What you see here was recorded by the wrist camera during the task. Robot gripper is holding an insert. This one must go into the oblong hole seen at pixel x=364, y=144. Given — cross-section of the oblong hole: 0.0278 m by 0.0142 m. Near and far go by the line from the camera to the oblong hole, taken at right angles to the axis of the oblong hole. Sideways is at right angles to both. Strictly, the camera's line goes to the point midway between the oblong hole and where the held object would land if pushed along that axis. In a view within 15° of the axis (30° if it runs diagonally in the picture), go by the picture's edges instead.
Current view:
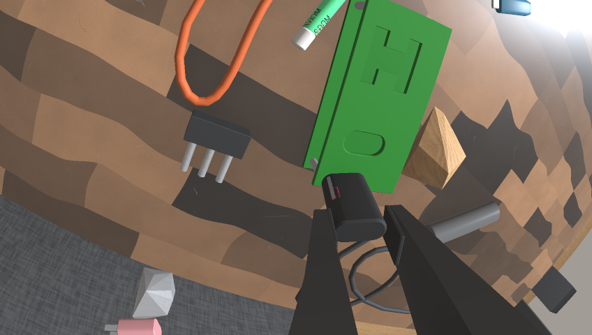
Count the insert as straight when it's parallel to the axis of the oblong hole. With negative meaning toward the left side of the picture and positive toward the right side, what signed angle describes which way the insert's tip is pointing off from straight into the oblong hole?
+7°
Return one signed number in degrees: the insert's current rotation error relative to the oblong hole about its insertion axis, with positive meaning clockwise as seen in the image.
-16
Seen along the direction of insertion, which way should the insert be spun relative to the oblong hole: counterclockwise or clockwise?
It should be spun clockwise.
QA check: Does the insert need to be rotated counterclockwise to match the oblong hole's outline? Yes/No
No
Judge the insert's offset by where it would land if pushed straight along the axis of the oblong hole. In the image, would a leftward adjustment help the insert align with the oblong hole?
No
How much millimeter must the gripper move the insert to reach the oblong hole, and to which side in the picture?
24 mm to the right
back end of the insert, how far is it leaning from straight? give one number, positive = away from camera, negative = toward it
-9°
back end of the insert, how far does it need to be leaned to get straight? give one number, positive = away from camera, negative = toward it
+9°
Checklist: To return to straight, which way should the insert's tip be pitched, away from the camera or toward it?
The tip should be pitched 9° toward the camera.
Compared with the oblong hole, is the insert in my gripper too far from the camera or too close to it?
It's too far from the camera.
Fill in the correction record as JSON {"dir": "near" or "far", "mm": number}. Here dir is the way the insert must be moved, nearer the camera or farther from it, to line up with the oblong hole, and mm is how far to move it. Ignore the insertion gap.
{"dir": "near", "mm": 7}
